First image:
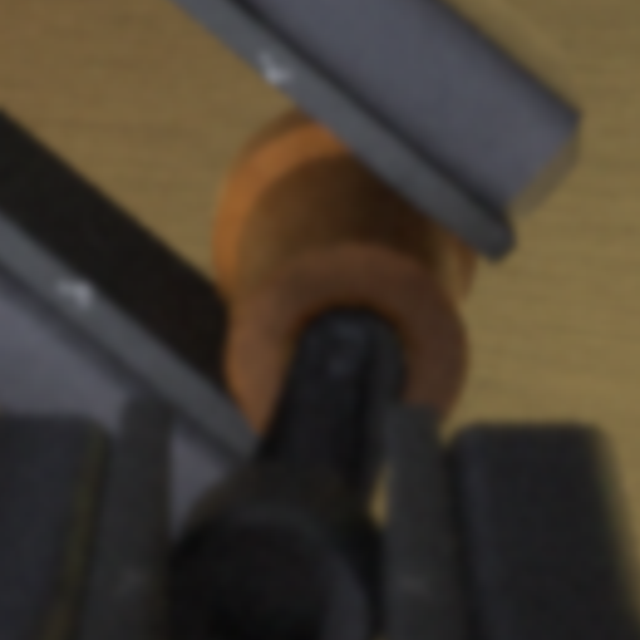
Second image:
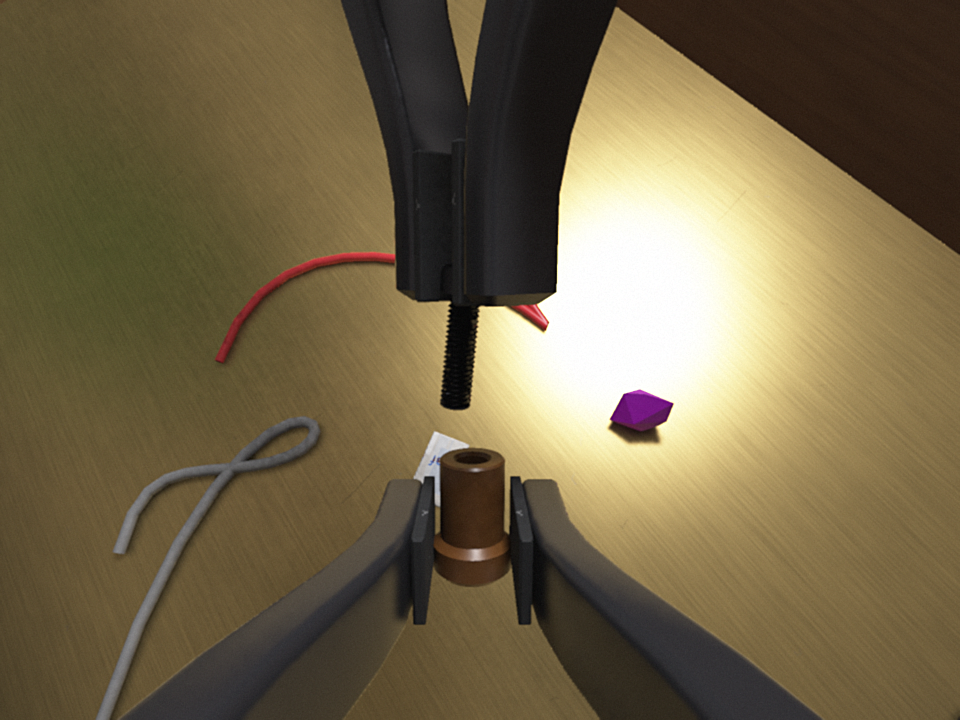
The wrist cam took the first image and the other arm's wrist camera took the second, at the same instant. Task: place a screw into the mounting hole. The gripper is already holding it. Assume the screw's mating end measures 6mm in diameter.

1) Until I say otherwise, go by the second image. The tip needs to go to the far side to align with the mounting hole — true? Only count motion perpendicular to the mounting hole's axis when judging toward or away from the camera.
yes
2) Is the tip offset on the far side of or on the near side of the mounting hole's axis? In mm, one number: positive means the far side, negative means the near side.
-2.9
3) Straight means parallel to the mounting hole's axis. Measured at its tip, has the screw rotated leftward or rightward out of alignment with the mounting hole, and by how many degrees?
Leftward, 5.4°
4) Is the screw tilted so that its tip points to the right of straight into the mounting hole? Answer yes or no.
no
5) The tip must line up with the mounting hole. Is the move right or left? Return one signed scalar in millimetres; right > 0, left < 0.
3.3
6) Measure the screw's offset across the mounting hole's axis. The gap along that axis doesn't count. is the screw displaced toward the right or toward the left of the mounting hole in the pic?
toward the left
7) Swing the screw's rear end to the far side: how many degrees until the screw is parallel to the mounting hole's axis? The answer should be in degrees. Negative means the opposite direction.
6.3
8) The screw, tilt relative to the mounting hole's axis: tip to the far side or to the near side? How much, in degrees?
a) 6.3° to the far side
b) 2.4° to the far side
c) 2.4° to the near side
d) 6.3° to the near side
a
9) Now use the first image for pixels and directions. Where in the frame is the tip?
(350, 366)
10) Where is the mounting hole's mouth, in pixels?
(349, 361)
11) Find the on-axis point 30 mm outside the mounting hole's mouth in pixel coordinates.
(359, 627)
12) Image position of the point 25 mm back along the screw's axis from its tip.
(271, 602)
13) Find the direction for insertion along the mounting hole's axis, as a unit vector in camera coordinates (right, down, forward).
[0.00, -0.21, 0.98]
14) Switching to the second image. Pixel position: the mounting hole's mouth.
(472, 457)
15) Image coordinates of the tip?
(455, 405)
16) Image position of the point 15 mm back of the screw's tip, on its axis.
(462, 328)
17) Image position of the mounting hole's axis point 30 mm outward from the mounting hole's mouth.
(472, 305)
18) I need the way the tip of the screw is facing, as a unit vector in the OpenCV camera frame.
[-0.10, 0.96, 0.28]
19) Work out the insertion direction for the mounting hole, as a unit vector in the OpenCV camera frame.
[0.00, 0.98, 0.17]
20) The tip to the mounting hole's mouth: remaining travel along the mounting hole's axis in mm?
11.4 mm
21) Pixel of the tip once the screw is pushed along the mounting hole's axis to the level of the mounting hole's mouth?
(455, 462)
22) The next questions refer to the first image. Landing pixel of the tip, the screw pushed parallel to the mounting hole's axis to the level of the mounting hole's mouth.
(347, 284)
